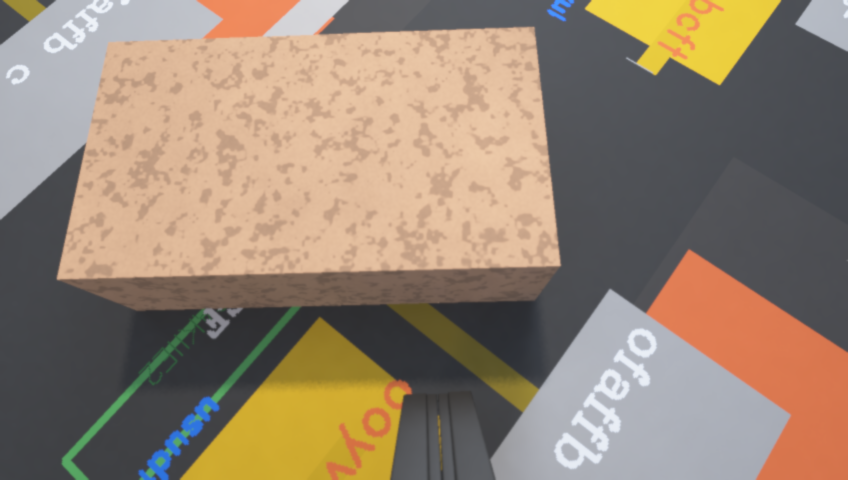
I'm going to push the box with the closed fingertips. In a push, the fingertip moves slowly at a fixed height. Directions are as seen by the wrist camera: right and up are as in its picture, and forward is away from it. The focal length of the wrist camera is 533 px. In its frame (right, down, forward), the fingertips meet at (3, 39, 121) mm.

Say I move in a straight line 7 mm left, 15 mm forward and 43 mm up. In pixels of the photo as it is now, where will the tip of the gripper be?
(408, 225)

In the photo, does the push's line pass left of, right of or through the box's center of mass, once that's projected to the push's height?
Right of it

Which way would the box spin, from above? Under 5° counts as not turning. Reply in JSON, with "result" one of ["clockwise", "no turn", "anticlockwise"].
{"result": "anticlockwise"}
